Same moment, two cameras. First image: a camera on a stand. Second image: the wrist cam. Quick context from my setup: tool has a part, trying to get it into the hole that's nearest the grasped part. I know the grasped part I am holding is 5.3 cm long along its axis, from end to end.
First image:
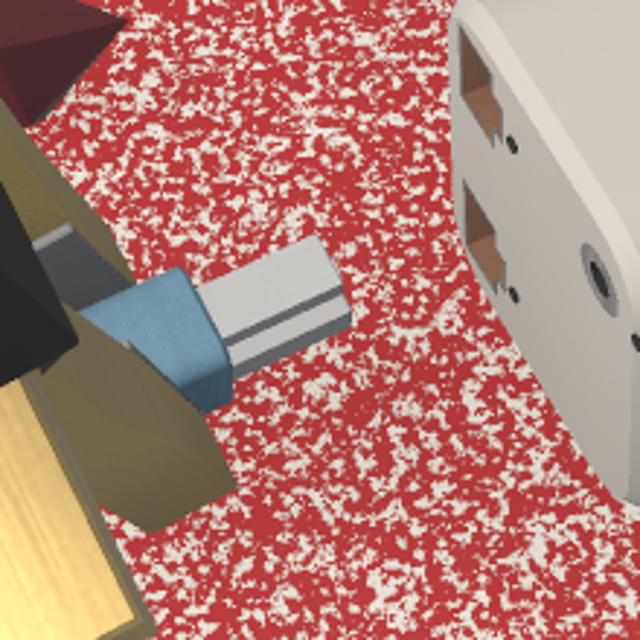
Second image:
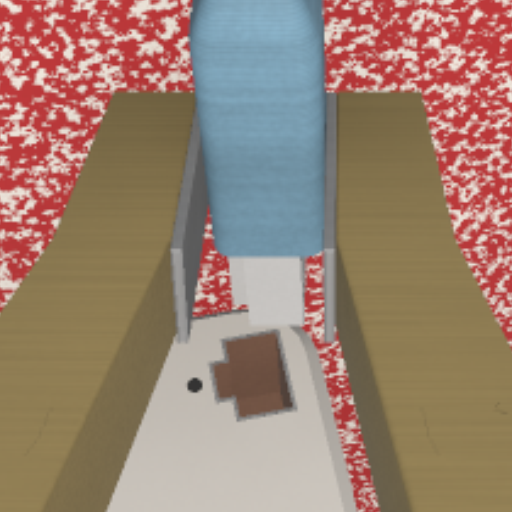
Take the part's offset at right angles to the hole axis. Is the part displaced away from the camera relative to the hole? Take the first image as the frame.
Yes
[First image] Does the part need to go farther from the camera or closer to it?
Closer to the camera, by 2.6 mm.
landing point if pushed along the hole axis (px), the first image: (466, 218)
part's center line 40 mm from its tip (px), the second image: (260, 49)
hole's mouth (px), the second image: (258, 374)
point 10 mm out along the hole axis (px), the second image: (254, 331)
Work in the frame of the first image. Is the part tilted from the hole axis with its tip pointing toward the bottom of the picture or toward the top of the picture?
up
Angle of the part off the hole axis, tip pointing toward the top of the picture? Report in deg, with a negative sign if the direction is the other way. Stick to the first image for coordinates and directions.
2
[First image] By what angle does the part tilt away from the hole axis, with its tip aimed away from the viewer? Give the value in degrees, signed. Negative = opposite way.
-2
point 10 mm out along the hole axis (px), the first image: (400, 272)
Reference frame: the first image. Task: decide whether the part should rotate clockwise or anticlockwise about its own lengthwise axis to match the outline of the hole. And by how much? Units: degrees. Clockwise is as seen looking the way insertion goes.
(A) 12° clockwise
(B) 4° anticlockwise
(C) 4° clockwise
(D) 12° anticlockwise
D
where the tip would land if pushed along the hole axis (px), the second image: (283, 363)
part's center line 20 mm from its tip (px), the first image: (167, 352)
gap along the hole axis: 16.9 mm
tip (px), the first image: (330, 277)
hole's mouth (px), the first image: (480, 237)
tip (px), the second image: (278, 289)
